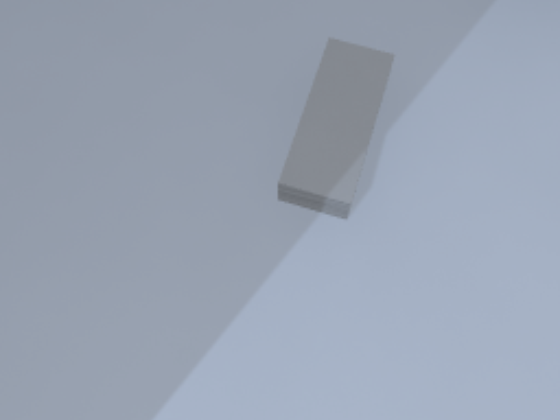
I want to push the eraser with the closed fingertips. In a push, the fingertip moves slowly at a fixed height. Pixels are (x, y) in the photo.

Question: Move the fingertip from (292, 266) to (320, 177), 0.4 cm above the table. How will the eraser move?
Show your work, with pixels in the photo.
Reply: In the photo, it goes mostly up.
The center of mass is at (337, 125).
The push's line passes through the center of mass.
Pushing up, through the center of mass, slides it with almost no turn.
Answer: It slides along with almost no turn.
